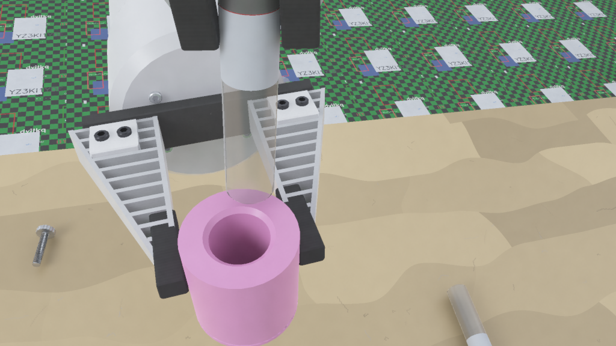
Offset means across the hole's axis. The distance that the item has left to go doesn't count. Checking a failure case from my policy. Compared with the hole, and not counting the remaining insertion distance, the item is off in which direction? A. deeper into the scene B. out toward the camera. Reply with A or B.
A
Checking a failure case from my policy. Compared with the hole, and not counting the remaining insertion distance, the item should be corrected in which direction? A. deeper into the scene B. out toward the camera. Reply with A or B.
B
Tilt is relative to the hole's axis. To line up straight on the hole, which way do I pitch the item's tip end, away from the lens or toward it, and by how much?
Away from the lens, 7.7°
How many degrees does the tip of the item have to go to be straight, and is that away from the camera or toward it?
7.7°, away from the camera
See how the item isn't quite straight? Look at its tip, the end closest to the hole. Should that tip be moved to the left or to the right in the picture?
Right
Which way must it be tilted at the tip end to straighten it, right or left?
right
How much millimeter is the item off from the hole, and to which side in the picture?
4.2 mm to the right
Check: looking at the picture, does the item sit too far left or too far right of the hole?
Too far right
